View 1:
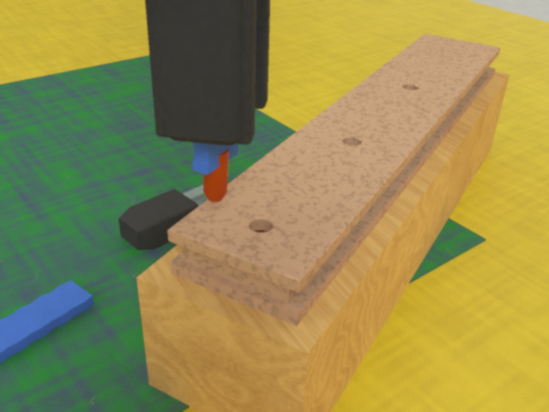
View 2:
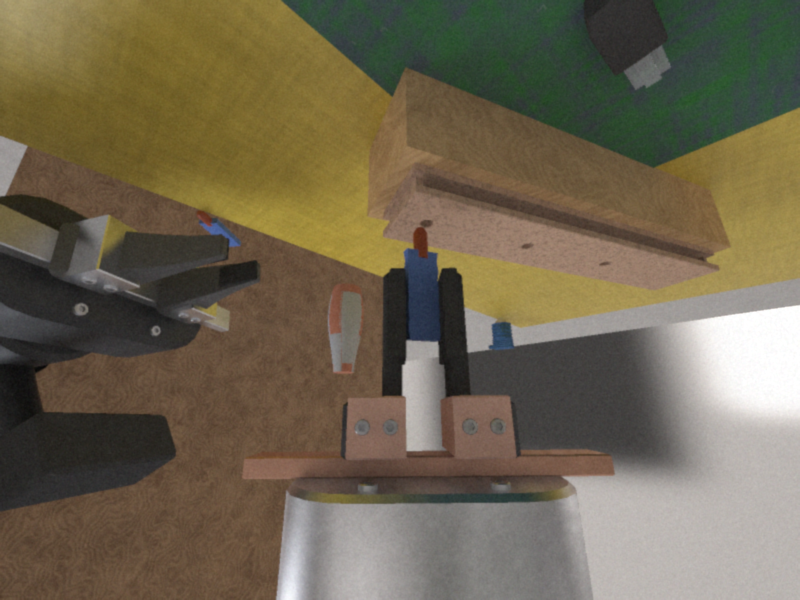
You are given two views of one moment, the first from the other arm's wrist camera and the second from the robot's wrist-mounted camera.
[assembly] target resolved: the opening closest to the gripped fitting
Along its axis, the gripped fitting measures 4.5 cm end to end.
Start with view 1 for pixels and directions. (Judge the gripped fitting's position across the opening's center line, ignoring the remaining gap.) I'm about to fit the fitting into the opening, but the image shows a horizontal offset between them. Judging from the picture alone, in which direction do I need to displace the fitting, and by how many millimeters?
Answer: Right, 11.2 mm.
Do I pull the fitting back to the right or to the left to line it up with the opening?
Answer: right
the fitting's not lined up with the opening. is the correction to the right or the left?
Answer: to the right
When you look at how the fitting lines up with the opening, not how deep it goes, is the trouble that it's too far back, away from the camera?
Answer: No
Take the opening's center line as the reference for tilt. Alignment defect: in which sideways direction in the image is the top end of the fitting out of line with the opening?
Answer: Right
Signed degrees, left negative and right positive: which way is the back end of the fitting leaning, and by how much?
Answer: +2.6°
